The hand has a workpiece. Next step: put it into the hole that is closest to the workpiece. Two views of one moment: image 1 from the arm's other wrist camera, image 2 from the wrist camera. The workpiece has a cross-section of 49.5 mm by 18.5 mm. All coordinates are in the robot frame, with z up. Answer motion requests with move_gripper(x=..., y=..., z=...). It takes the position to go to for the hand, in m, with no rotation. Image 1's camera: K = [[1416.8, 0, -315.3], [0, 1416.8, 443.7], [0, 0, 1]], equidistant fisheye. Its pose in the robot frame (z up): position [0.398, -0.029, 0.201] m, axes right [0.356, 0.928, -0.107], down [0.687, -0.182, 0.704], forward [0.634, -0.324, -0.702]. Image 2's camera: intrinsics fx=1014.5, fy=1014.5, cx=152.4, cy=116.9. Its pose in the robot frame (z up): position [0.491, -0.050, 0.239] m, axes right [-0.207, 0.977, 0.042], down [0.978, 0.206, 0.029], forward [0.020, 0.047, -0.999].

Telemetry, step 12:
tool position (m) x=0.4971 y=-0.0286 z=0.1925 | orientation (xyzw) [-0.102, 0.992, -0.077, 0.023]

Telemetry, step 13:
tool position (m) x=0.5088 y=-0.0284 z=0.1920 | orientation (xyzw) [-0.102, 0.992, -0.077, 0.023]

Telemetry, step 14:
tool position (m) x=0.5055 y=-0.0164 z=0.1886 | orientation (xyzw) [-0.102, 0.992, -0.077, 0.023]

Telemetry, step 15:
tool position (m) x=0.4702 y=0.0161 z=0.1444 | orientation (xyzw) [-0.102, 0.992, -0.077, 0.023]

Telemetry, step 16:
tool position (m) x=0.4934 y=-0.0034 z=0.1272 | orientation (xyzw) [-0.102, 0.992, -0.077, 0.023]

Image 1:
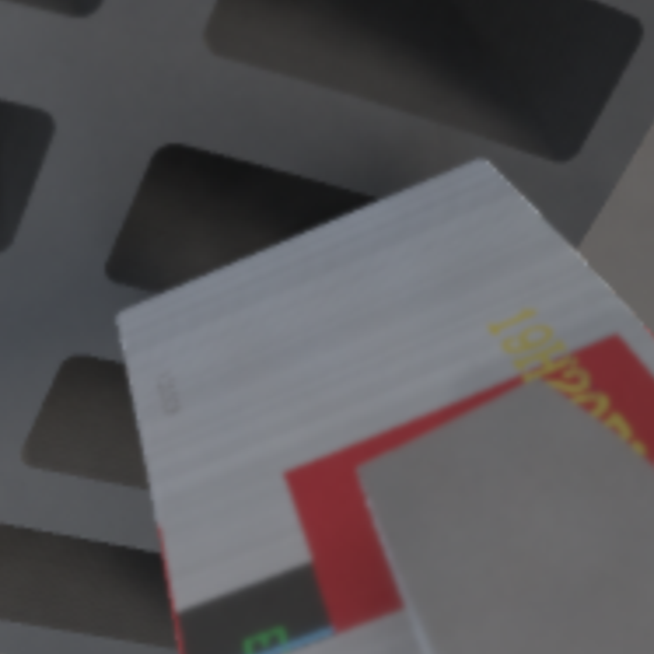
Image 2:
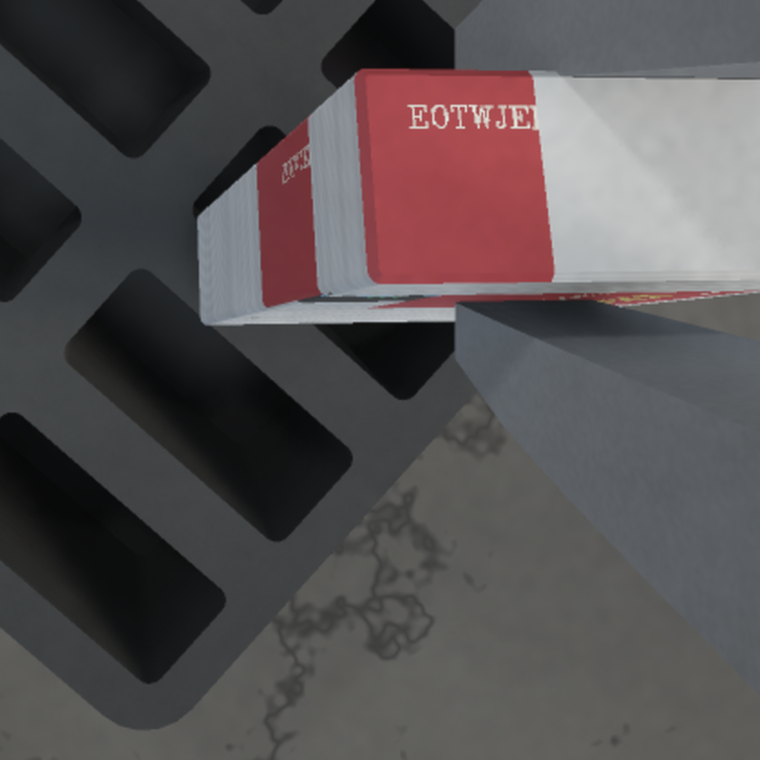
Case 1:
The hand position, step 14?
x=0.5055 y=-0.0164 z=0.1886
